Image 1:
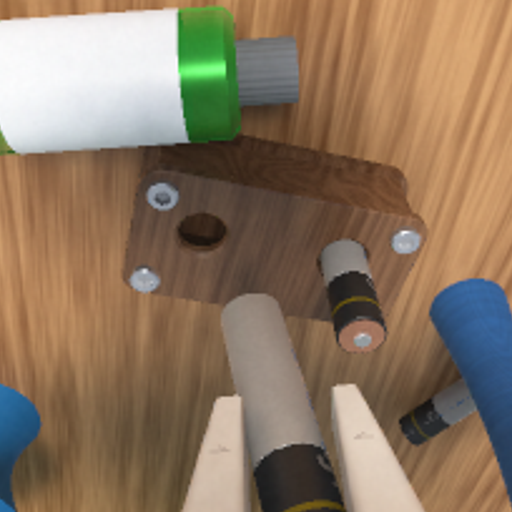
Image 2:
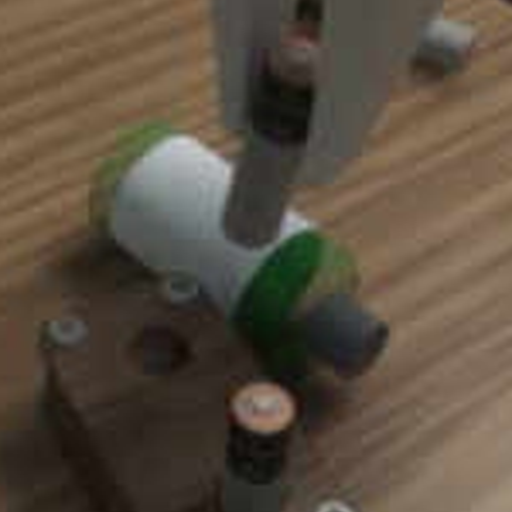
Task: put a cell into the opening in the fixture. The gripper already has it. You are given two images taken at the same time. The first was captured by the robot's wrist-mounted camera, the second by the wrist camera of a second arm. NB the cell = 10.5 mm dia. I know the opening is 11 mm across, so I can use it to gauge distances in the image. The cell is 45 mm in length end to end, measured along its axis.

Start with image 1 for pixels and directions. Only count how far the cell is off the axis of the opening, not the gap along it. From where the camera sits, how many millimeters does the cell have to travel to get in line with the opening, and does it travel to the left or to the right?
9.2 mm, to the left
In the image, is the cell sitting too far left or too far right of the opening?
Right
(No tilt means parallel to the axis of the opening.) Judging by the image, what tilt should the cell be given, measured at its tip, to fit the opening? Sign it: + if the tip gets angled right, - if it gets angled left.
9°
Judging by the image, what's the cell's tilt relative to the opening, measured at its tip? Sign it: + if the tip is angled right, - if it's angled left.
-9°
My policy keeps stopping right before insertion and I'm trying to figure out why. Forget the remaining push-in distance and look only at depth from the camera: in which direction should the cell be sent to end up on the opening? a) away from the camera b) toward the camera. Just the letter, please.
a
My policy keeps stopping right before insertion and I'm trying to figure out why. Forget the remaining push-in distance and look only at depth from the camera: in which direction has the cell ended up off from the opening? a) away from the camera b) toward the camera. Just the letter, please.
b
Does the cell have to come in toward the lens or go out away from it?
out
